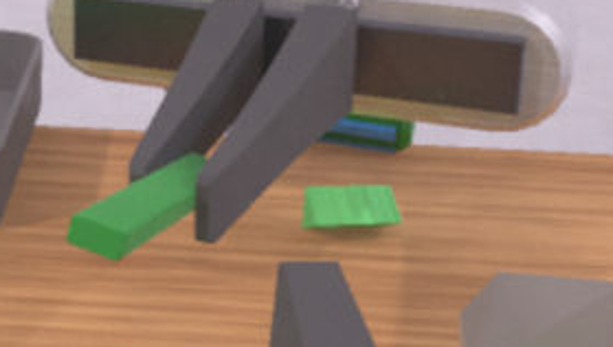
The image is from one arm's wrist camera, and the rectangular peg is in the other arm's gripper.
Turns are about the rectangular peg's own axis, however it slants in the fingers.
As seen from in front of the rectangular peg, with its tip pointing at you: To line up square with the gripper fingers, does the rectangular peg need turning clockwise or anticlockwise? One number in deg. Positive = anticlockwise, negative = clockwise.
11
